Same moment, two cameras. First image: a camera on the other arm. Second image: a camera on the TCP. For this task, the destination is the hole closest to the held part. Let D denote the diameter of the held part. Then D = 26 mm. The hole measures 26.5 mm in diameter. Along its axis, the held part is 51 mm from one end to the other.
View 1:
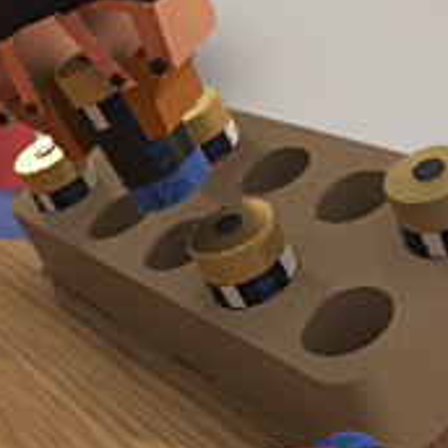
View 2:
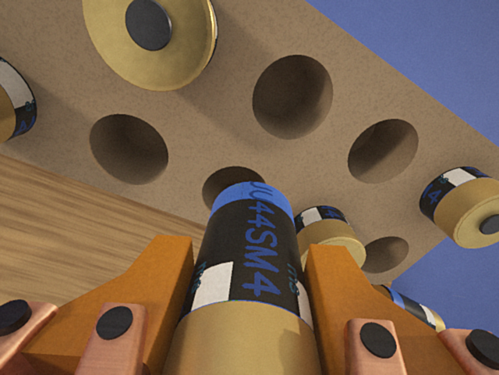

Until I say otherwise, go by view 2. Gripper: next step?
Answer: Tilt the held part's rear end 6° right, pivoting on its tip. Move the held part 5.3 mm left and 4.0 mm to the far side. Then guide it straight in.
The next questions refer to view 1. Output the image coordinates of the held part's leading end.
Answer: [174, 187]
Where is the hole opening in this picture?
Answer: [180, 243]
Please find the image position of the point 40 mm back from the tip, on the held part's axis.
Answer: [108, 81]
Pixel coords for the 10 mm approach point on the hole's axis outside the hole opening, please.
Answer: [167, 219]
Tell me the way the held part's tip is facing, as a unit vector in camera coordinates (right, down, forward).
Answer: [0.48, 0.76, 0.44]
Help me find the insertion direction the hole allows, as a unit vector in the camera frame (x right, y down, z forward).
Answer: [0.39, 0.76, 0.52]
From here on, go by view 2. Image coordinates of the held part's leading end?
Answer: [251, 216]
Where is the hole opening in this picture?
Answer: [235, 195]
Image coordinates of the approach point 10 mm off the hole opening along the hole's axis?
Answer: [235, 211]
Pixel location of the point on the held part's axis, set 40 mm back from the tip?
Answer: [244, 348]
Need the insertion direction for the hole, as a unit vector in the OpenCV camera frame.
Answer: [-0.07, -0.53, 0.85]
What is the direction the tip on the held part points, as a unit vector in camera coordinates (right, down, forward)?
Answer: [0.04, -0.50, 0.86]
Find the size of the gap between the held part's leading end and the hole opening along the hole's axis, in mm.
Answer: 18.6 mm
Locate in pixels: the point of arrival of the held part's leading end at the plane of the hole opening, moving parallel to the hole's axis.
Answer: [247, 186]
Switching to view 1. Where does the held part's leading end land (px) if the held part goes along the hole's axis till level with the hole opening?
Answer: [198, 234]
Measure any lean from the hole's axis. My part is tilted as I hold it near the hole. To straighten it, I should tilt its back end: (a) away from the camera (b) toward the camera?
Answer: b
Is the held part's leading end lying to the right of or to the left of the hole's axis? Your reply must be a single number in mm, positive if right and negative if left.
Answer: 6.6
